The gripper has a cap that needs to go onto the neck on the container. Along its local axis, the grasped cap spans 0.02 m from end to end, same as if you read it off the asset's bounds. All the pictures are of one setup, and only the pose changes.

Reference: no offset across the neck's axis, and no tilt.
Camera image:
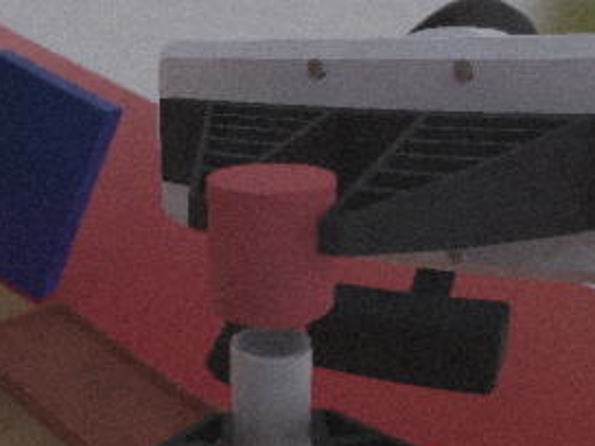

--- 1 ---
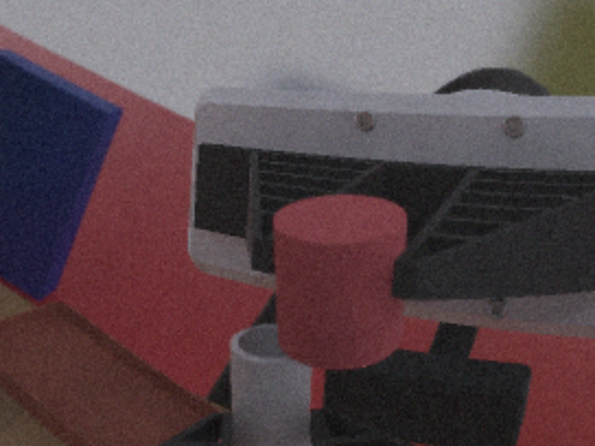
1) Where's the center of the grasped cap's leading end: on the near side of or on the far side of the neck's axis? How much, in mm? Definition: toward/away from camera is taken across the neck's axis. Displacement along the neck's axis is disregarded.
2.0 mm to the near side
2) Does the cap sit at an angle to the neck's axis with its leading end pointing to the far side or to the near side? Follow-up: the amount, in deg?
4 deg to the far side
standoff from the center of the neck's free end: 2.1 mm

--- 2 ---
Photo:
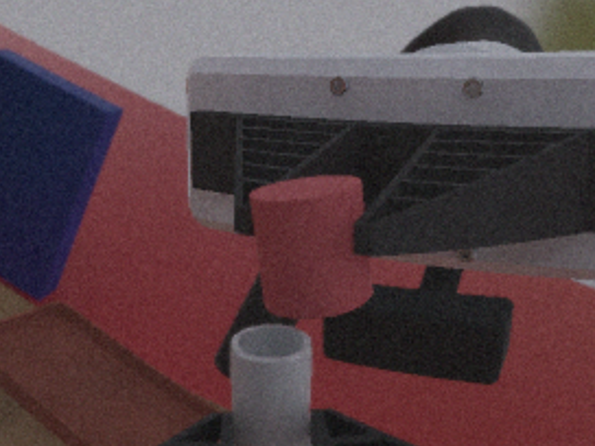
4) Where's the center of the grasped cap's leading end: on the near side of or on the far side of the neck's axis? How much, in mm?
11.9 mm to the far side
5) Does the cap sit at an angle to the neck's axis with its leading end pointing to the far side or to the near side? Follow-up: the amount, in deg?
4 deg to the near side
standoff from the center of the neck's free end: 2.4 mm
